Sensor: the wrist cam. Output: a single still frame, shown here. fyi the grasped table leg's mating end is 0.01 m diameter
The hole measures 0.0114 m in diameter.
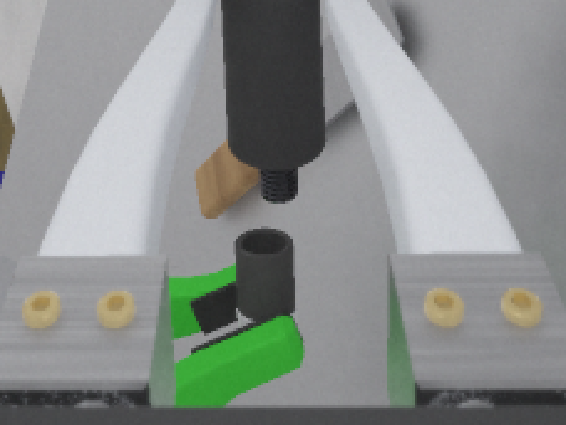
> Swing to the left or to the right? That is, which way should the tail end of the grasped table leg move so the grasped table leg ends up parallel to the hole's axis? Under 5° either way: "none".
none

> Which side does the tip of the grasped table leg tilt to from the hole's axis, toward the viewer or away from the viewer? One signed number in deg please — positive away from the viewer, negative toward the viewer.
+14

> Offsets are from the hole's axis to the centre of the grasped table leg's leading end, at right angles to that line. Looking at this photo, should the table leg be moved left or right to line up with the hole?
It should be moved left.

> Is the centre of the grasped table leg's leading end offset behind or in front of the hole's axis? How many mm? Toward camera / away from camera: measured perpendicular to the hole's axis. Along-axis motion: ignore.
In front, 0.6 mm
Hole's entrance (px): [264, 241]
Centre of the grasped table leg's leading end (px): [279, 191]
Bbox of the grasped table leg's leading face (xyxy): [259, 179, 298, 204]
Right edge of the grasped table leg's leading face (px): [298, 191]
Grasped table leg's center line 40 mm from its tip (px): [272, 46]
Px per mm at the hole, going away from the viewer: 2.0
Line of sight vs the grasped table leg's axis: 52°
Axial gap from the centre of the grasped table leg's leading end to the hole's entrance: 12.6 mm
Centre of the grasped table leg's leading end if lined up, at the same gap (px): [262, 191]
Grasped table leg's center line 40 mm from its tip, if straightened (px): [272, 32]
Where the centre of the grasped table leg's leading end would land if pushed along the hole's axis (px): [281, 242]
